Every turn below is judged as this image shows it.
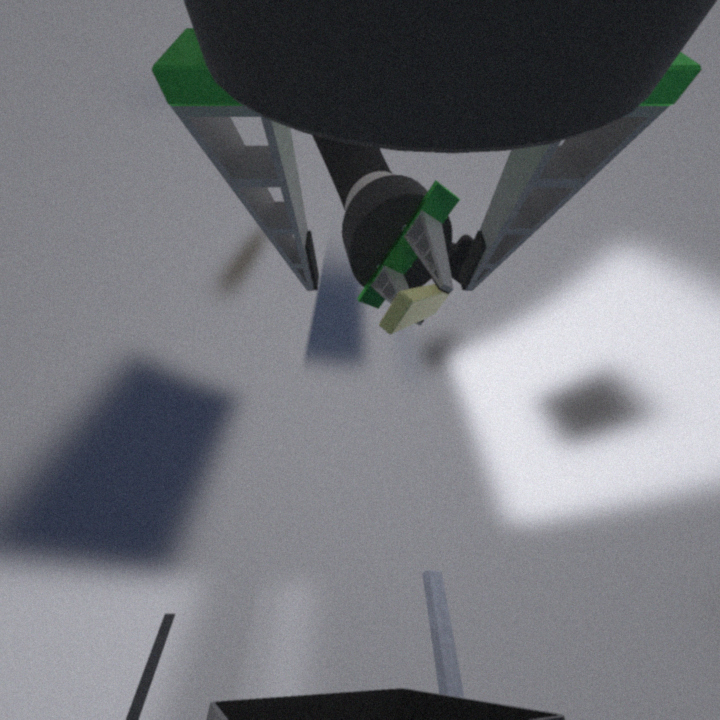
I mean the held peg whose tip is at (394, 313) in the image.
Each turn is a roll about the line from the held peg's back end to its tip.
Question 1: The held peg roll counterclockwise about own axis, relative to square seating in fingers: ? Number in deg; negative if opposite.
5.8

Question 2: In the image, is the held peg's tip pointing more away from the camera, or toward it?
toward

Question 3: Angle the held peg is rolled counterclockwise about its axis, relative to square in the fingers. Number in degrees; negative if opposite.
5.8
